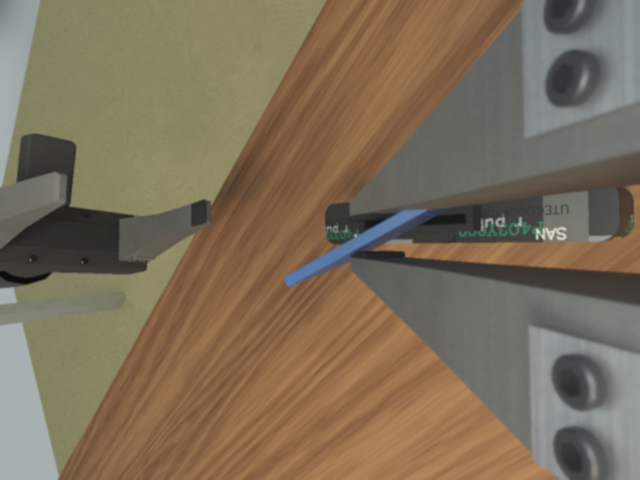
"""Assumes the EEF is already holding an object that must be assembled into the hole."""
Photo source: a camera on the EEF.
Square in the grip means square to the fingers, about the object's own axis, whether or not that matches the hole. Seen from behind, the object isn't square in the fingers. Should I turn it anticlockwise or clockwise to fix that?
clockwise
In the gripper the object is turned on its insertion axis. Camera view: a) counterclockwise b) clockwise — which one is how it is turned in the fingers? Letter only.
a
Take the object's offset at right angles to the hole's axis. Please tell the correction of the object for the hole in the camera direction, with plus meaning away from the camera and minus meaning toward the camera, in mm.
+2.1 mm
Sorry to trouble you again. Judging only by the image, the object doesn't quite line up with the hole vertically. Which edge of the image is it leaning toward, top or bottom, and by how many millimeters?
Bottom, 5.3 mm
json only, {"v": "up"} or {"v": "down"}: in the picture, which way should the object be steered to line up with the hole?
{"v": "up"}
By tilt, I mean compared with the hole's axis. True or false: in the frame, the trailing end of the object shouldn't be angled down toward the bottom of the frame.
True
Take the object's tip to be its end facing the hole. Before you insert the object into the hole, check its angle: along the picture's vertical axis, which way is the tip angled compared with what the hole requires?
Up
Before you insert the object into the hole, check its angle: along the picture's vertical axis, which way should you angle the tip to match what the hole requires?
Down
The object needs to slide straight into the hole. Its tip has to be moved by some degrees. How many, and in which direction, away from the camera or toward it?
20 degrees, toward the camera.
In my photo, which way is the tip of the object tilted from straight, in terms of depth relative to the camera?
Away from the camera
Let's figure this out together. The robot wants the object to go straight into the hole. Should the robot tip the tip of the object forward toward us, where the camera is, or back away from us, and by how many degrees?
Forward toward us, 20 degrees.
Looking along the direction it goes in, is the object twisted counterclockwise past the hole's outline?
Yes.
